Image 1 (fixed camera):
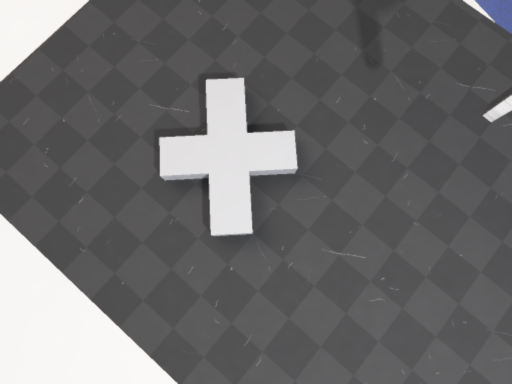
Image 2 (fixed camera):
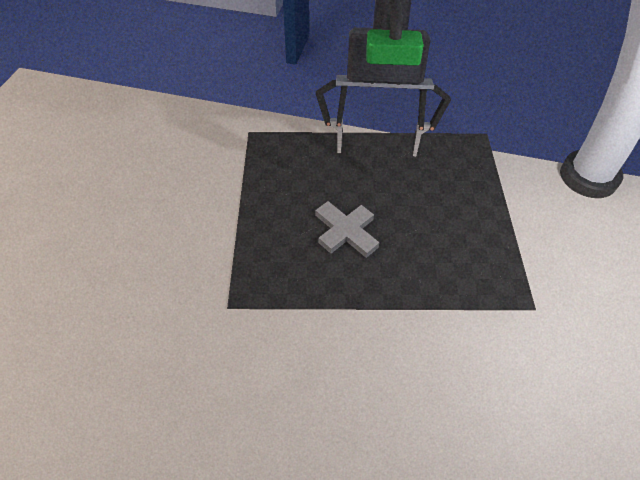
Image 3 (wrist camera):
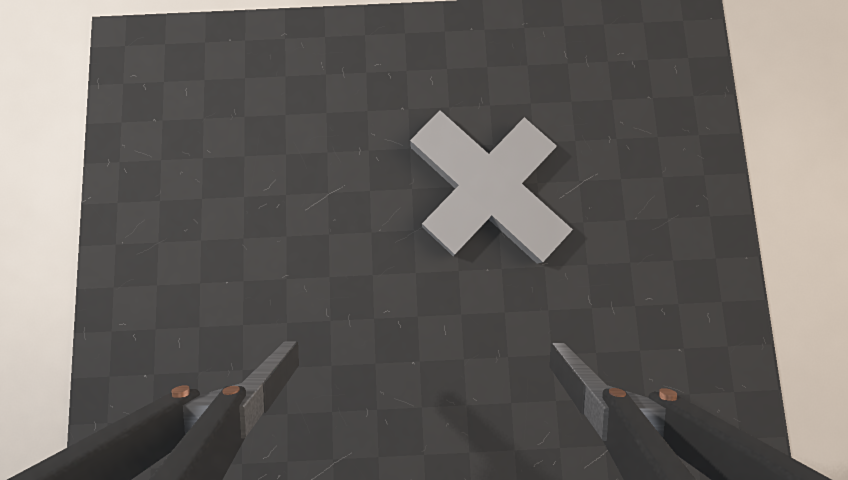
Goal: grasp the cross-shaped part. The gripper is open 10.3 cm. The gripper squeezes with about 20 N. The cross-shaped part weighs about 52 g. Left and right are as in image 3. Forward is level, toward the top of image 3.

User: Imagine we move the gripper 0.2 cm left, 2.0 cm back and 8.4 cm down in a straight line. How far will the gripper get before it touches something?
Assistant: About 7.9 cm
